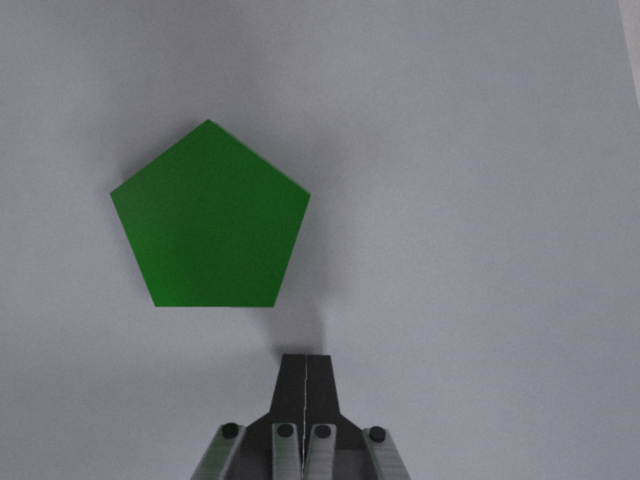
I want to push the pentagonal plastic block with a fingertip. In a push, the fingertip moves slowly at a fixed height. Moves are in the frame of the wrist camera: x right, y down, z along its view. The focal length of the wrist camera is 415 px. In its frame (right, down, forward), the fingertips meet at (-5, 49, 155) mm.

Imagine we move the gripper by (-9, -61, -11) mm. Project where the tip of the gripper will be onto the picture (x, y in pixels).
(280, 208)

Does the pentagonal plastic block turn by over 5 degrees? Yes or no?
Yes

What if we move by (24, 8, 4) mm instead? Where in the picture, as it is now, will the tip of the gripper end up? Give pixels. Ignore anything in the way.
(368, 390)

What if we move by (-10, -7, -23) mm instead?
(273, 371)
